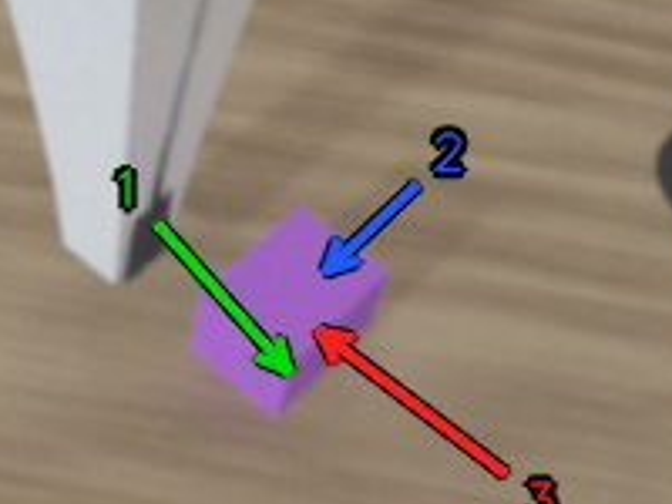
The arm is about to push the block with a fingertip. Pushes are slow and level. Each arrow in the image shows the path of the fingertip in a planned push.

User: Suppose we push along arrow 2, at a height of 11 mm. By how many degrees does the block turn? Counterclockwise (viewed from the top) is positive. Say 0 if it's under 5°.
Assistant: 0
